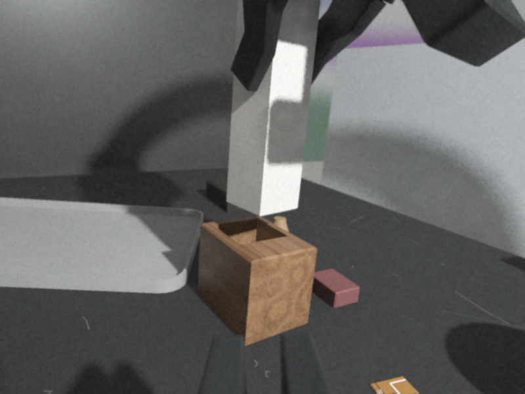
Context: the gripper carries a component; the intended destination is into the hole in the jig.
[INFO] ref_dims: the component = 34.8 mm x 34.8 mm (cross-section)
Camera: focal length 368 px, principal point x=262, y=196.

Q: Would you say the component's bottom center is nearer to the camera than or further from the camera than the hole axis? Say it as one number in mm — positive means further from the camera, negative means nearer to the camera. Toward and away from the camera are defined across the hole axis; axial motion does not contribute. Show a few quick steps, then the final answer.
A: Bottom at x=261, y=206, hole at x=249, y=230
Gap along the axis ≈ 20.8 mm
Pushed straight in, it lands at x=259, y=234
Its miss has a component of 3.1 px nearer to the camera
Scale that way ≈ 0.51 px/mm
Offset = 3.1 / 0.51 = 6.1 mm
Answer: -6.1
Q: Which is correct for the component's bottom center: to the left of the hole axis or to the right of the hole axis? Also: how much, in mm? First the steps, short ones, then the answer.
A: Bottom at x=261, y=206, hole at x=249, y=230
Gap along the axis ≈ 20.8 mm
Pushed straight in, it lands at x=259, y=234
Its miss has a component of 9.9 px to the right
Scale that way ≈ 1.4 px/mm
Offset = 9.9 / 1.4 = 7.1 mm
Answer: Right, 7.1 mm
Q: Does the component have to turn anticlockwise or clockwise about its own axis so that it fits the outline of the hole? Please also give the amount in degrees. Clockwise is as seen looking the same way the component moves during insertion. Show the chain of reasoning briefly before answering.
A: Across its bottom, its midline runs from x=243, y=209 to x=278, y=203
Matched to the hole, that would run from x=241, y=208 to x=280, y=203
So it's rolled about 8° anticlockwise
Answer: Clockwise, 8°
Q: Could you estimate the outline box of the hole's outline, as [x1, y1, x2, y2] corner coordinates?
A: [212, 218, 288, 244]
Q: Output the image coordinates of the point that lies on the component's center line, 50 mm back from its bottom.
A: x=267, y=133
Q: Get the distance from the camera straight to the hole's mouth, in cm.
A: 26.7 cm
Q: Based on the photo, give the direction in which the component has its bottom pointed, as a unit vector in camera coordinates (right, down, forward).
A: [-0.08, 0.96, 0.27]
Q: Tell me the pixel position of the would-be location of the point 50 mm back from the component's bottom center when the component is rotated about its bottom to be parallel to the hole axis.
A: x=267, y=133
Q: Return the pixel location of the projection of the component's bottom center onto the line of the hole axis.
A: x=251, y=202
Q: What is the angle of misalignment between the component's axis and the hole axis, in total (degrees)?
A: 0°
